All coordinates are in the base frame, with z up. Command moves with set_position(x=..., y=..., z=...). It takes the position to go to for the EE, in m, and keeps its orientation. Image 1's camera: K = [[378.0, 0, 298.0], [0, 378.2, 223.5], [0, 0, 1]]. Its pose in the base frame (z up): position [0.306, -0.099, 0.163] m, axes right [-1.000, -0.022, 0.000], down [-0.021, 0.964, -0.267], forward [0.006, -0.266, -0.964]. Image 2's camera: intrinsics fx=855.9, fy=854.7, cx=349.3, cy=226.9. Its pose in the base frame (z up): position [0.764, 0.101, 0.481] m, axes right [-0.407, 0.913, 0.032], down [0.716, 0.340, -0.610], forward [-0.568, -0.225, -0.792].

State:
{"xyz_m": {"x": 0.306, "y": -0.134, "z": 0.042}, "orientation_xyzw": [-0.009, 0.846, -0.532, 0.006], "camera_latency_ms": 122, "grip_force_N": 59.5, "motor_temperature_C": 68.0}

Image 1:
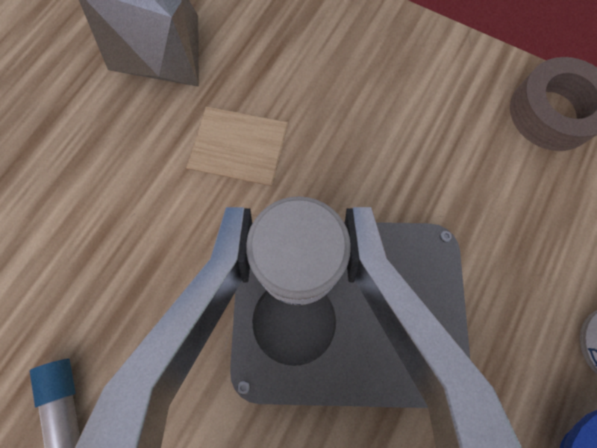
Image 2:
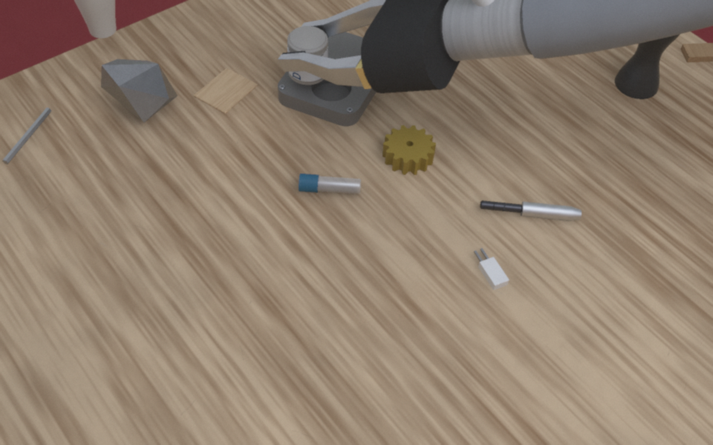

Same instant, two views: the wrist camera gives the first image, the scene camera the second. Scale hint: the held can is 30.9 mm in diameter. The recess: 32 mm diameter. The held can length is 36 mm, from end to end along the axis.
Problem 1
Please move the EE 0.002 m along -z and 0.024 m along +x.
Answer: set_position(x=0.330, y=-0.134, z=0.040)

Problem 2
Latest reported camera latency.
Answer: 122 ms

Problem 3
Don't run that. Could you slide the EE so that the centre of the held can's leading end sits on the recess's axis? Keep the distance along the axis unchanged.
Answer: set_position(x=0.307, y=-0.113, z=0.042)
